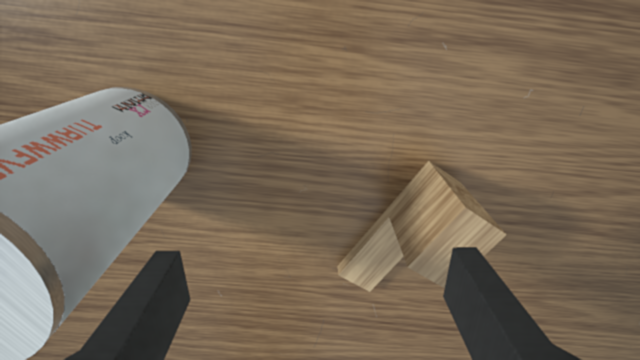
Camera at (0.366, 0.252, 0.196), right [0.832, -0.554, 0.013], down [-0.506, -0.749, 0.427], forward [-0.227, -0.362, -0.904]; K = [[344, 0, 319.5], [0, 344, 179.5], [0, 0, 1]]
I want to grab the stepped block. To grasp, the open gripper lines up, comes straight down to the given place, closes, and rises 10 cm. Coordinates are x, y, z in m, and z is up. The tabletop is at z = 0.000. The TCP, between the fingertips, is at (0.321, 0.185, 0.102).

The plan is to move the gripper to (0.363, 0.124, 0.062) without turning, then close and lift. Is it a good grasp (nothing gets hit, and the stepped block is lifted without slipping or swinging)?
No.

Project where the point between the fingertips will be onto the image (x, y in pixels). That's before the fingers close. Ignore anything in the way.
(456, 263)

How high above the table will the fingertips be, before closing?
0.062 m
